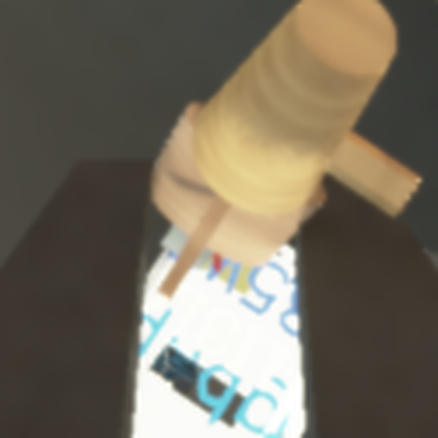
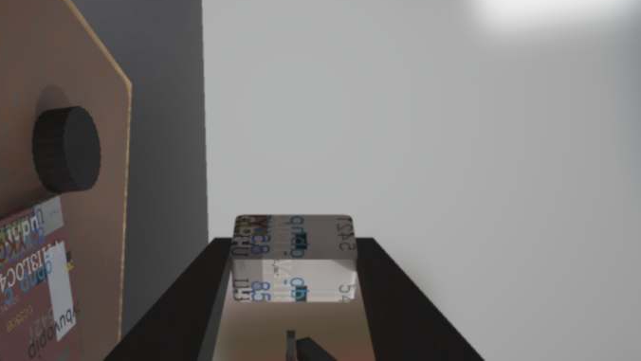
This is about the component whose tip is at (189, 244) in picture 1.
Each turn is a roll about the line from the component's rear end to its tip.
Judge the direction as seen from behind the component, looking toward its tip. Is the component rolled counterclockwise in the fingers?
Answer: no
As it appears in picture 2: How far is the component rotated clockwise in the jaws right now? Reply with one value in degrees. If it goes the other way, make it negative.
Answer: -31
